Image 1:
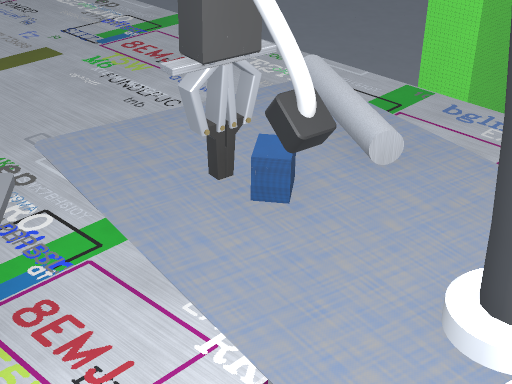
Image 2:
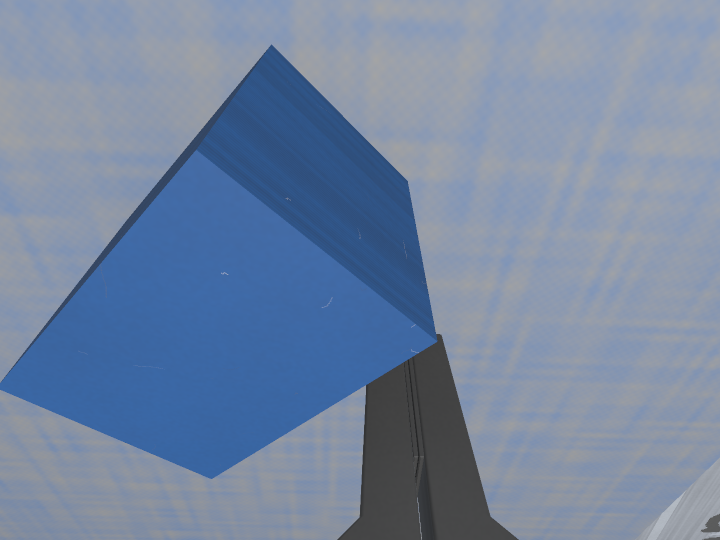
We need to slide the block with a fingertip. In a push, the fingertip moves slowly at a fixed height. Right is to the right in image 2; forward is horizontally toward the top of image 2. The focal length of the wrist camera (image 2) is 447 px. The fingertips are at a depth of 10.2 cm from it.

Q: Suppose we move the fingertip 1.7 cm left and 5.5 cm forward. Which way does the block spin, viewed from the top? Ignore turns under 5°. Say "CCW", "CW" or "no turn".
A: CCW

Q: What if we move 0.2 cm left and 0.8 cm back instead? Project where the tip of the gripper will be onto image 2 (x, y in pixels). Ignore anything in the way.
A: [394, 380]
